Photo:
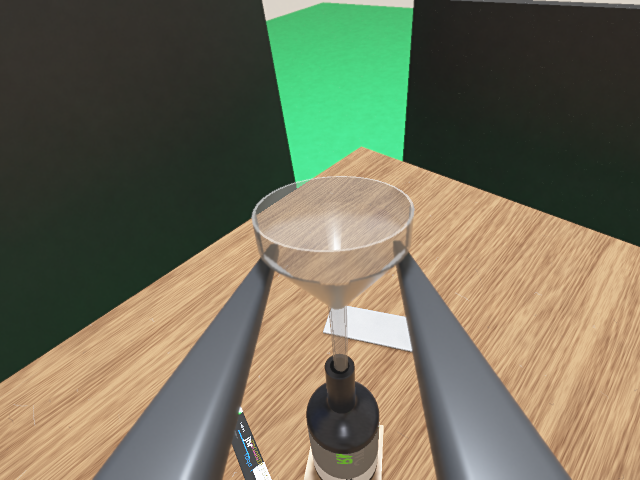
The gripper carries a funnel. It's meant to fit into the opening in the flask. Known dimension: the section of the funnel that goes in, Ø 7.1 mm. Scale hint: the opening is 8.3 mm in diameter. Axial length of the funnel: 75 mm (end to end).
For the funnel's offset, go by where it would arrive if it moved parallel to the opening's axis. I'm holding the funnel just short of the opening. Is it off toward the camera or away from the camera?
It's off toward the camera.
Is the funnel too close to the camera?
Yes.
